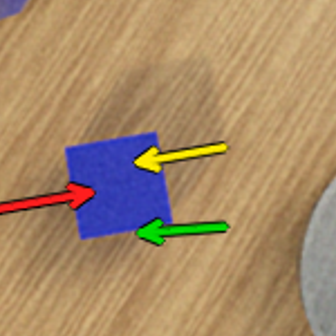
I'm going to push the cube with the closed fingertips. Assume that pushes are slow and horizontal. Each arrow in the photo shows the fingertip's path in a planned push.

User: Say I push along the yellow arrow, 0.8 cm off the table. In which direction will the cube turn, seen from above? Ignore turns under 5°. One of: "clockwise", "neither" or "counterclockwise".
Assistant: counterclockwise
